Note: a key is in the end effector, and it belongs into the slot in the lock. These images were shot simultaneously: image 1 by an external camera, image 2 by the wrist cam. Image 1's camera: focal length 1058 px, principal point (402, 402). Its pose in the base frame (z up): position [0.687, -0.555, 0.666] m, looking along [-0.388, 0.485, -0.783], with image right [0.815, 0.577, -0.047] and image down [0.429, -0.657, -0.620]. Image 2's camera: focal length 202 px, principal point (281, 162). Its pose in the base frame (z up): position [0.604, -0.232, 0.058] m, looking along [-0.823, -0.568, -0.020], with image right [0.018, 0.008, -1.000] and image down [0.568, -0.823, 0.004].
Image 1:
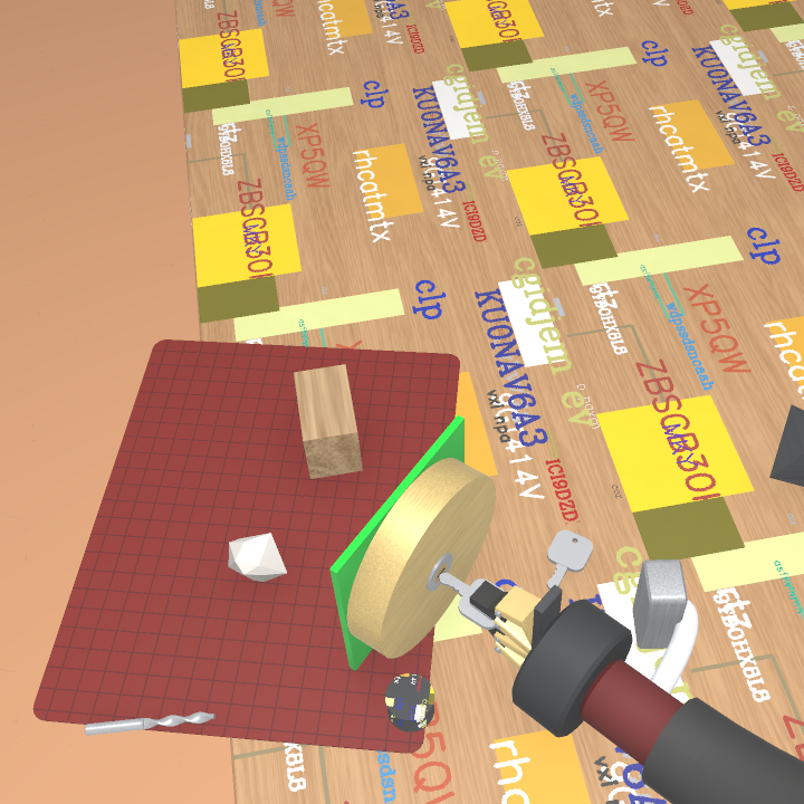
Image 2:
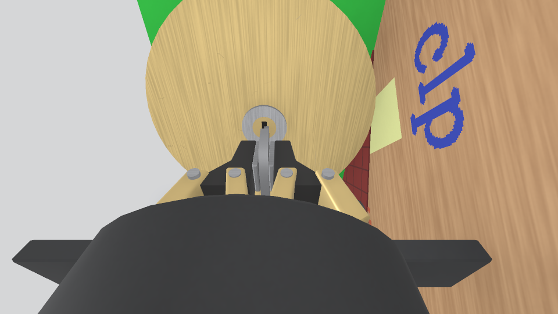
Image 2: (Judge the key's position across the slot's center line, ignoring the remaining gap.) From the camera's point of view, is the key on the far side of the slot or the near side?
The far side

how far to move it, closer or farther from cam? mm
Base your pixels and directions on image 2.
closer, 1.2 mm
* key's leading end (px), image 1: (440, 575)
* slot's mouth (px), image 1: (441, 572)
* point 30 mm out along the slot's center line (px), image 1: (480, 596)
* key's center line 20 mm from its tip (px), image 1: (465, 592)
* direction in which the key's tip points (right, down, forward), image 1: [-0.81, -0.45, 0.38]
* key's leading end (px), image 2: (266, 130)
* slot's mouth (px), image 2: (264, 128)
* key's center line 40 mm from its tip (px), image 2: (265, 171)
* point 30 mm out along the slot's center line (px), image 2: (261, 154)
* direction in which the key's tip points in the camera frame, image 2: [-0.04, -0.58, 0.81]
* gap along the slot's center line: 0.2 mm
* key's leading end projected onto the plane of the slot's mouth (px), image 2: (266, 130)
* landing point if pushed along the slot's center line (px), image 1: (439, 575)
